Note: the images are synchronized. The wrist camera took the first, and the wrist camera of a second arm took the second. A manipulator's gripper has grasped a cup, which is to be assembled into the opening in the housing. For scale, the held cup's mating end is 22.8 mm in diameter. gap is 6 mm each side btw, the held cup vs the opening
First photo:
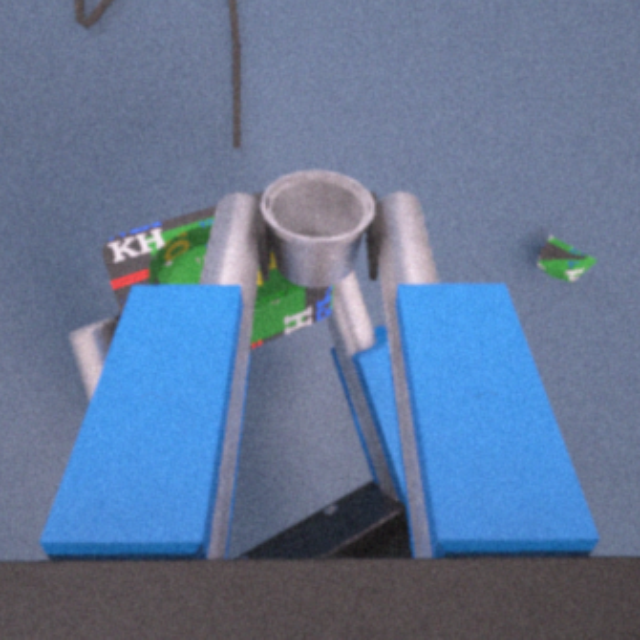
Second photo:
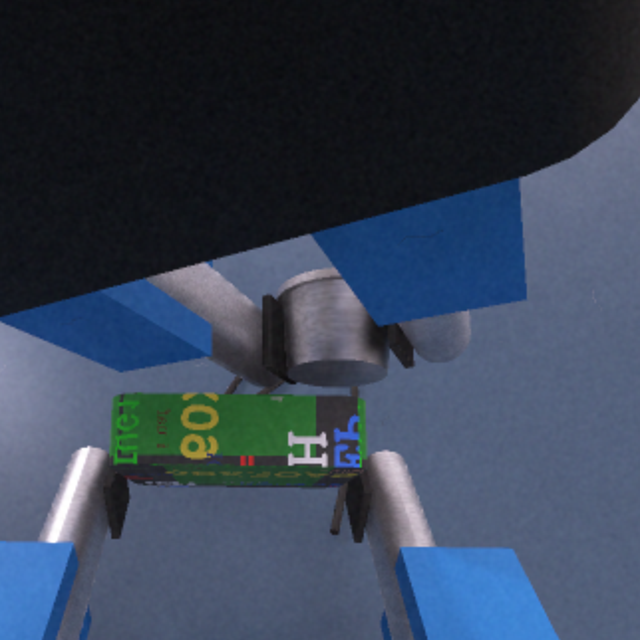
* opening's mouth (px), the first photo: (210, 264)
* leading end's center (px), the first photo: (315, 257)
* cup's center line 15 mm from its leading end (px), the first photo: (317, 215)
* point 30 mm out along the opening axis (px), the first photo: (197, 179)
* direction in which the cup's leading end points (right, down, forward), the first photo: [-0.05, 0.80, 0.60]
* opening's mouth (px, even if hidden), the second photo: (228, 415)
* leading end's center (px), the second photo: (336, 374)
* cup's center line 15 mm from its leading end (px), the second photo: (337, 313)
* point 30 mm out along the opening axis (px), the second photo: (229, 306)
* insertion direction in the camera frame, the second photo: [-0.01, 0.98, -0.18]
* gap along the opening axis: 6 mm
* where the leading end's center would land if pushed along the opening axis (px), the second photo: (337, 399)
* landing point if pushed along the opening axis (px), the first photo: (314, 272)
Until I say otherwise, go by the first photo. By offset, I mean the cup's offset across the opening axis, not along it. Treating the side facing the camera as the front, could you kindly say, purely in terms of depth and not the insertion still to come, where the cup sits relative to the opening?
In front of it
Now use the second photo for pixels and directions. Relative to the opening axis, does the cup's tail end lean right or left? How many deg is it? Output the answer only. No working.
right, 2 degrees
